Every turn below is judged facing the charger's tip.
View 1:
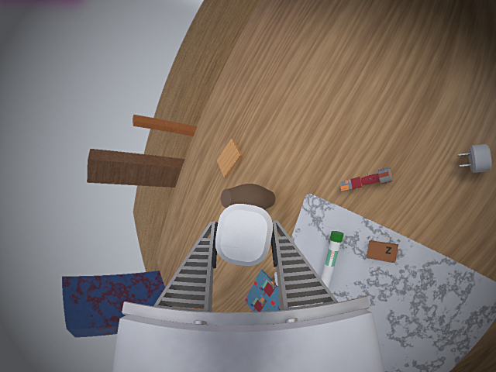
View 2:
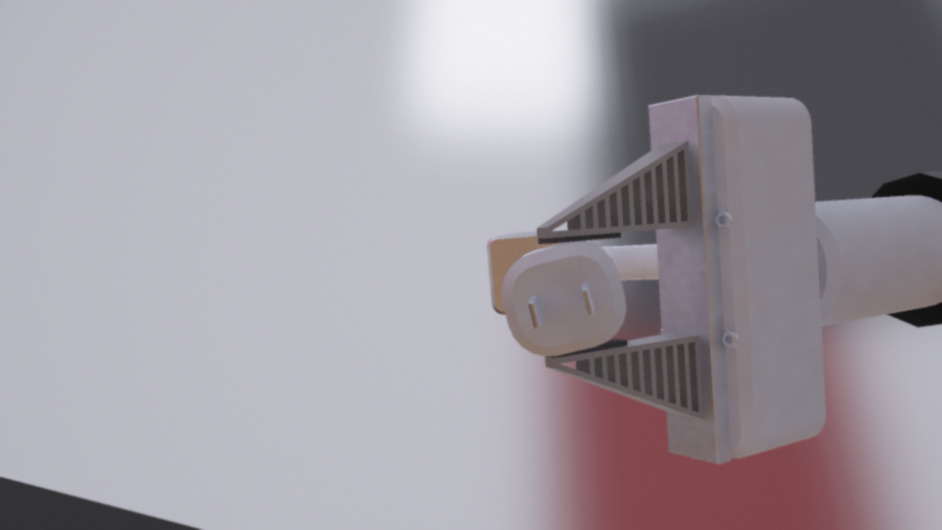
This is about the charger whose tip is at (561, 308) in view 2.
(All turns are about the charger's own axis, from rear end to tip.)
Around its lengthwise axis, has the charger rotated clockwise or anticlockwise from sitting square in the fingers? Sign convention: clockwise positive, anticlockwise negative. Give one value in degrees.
-11
